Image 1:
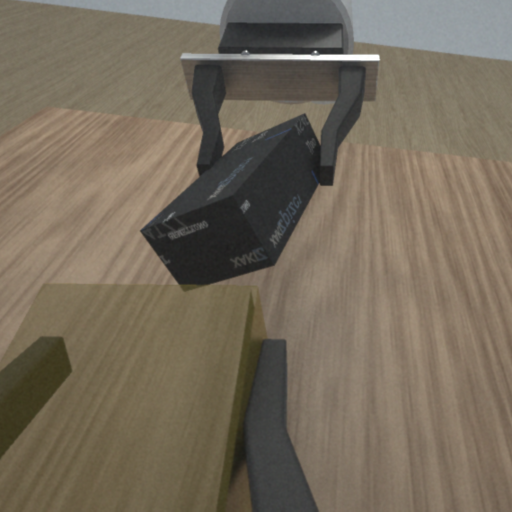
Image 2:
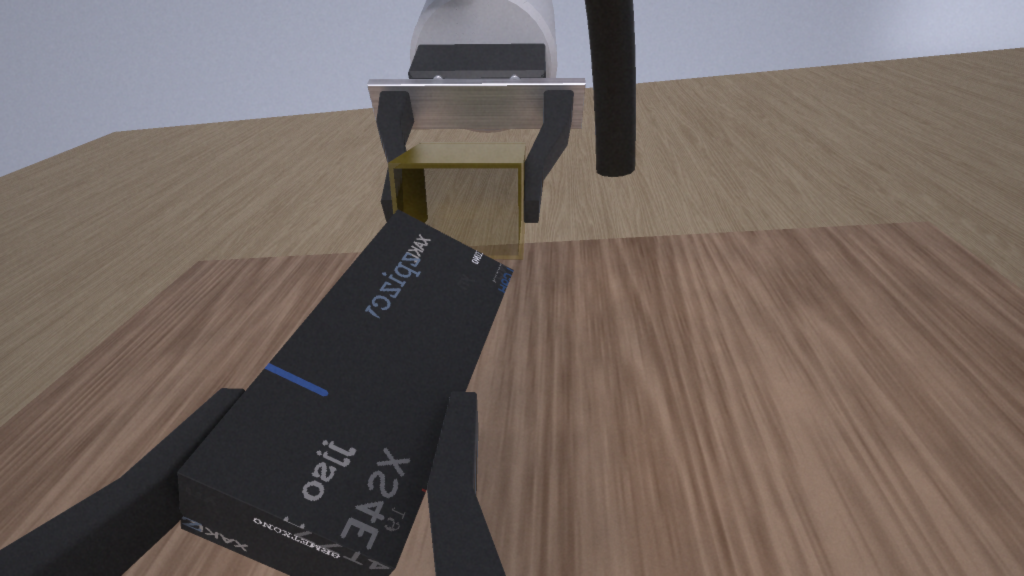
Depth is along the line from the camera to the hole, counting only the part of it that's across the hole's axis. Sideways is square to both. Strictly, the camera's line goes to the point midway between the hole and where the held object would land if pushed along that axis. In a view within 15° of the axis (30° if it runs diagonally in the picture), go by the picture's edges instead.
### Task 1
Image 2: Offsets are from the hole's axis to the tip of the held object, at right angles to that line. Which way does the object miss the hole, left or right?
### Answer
right
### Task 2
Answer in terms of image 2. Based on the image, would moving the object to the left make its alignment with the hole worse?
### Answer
No
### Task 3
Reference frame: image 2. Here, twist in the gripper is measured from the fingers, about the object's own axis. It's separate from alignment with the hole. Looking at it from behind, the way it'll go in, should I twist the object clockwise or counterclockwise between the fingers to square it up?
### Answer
counterclockwise
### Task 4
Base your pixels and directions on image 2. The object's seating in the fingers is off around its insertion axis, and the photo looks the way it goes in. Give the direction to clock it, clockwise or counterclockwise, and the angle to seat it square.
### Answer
counterclockwise, 25.8°
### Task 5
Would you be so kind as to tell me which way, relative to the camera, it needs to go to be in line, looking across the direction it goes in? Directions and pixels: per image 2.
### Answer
Toward the camera
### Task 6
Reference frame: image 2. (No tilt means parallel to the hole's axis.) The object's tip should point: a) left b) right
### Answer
a
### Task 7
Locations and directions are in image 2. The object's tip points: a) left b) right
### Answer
b
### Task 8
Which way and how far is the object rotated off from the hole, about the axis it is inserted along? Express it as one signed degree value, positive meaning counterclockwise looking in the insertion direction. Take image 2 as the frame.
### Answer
-27.3°
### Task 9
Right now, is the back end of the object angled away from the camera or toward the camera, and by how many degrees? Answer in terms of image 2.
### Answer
Away from the camera, 18.3 degrees
